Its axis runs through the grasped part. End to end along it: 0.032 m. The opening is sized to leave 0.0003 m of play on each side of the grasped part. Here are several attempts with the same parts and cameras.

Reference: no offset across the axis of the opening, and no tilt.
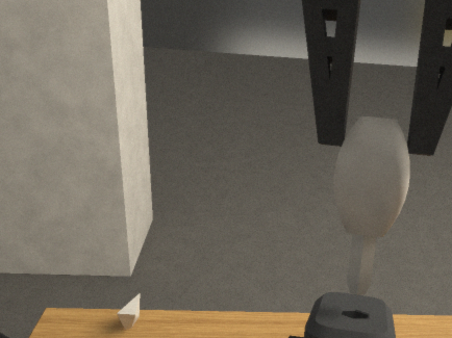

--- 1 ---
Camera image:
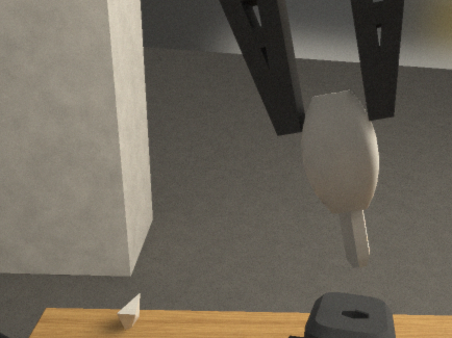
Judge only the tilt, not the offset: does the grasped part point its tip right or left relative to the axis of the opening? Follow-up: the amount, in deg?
15° right
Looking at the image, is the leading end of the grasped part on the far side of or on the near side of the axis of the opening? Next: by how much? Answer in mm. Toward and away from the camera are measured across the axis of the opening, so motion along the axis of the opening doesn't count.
2 mm to the far side
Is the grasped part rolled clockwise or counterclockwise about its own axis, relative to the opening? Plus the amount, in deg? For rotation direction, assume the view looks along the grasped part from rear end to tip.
0°
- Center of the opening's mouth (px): (354, 314)
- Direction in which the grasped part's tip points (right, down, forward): [0.17, 0.96, 0.21]

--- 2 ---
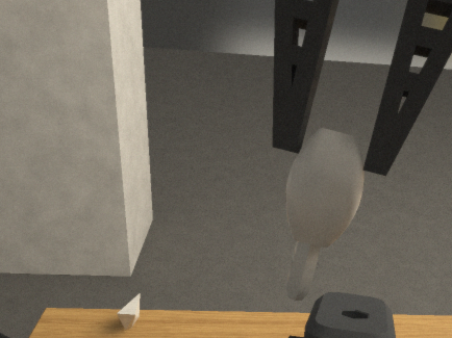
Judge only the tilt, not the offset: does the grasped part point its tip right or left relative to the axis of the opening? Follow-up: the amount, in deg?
8° left
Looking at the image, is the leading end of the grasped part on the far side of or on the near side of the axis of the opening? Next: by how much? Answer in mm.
1 mm to the far side
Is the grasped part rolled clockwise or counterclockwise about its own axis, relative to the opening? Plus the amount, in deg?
12° counterclockwise
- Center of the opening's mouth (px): (354, 314)
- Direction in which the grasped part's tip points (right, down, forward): [-0.25, 0.96, 0.09]
